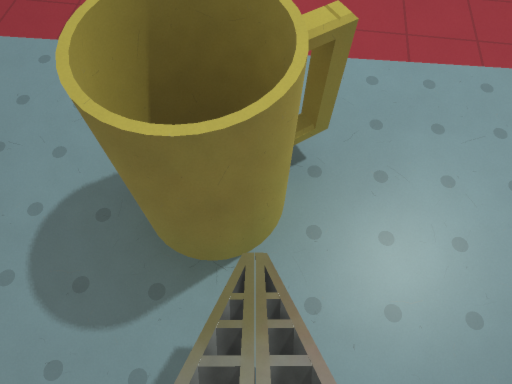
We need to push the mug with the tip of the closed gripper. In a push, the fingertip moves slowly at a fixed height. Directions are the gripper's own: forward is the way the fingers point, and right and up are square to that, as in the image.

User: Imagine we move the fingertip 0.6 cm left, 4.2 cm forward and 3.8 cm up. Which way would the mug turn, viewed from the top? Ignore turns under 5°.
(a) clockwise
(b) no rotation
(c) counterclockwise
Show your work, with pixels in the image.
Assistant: The push goes from [254, 270] to [238, 123].
In the image, it goes mostly up.
The center of mass is at [220, 140]. Projected to the push's height, it's at [216, 115].
The push's line passes right of the center of mass.
Pushing up, right of the center of mass, turns it counterclockwise.
Answer: c
